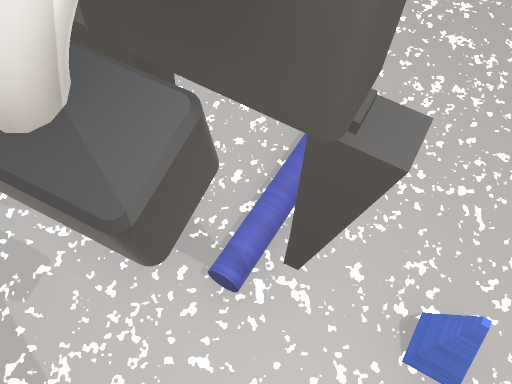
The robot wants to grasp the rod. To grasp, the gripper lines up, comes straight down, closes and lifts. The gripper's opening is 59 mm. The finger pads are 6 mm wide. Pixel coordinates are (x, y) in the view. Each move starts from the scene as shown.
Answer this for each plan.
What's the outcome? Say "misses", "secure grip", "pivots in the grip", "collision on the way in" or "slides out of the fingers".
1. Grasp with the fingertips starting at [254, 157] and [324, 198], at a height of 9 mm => secure grip
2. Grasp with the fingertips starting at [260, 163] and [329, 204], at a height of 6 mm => secure grip
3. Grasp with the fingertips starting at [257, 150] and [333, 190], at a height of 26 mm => misses
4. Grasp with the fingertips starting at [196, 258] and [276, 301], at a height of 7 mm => secure grip
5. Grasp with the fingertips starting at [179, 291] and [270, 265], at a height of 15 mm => slides out of the fingers
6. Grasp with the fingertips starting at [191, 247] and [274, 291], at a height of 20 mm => slides out of the fingers
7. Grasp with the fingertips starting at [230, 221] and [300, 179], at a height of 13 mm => collision on the way in
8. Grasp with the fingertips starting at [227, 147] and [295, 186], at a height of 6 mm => collision on the way in
